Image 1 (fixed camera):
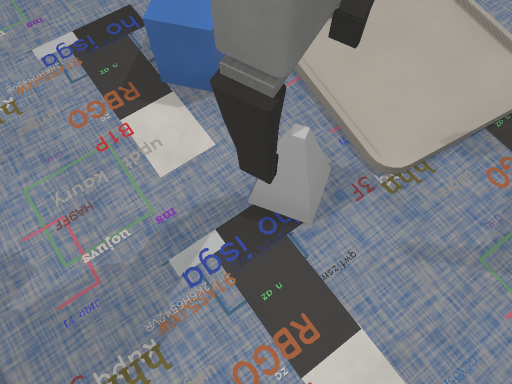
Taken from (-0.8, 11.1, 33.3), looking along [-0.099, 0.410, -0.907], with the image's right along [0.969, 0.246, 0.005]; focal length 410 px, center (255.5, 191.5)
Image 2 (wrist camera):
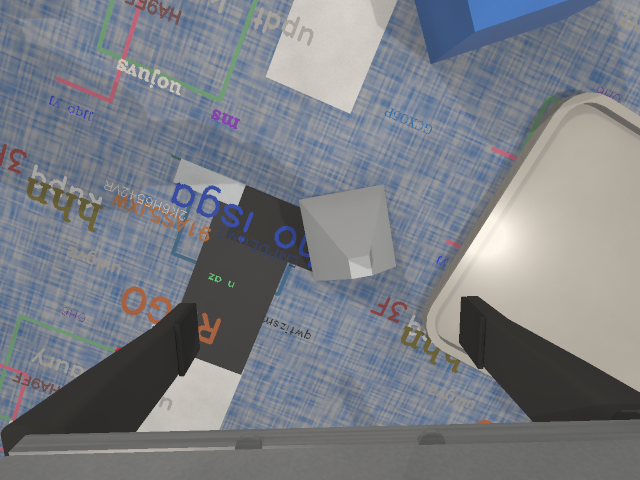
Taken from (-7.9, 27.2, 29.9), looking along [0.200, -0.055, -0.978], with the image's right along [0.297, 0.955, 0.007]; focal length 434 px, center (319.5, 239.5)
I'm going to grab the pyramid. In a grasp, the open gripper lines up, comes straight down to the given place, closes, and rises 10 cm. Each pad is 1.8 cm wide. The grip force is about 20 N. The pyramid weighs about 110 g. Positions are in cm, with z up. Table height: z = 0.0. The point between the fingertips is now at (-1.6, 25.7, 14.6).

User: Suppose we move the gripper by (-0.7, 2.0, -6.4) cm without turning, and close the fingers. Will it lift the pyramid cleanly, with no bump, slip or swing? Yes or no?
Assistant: Yes

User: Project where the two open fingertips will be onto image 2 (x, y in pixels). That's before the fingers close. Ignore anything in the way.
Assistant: (263, 253) and (454, 248)

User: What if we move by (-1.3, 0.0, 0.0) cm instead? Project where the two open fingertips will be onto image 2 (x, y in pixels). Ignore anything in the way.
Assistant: (186, 295) and (451, 288)

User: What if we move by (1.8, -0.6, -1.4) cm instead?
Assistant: (209, 355) and (444, 349)

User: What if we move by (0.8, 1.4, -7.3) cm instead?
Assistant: (263, 277) and (444, 273)
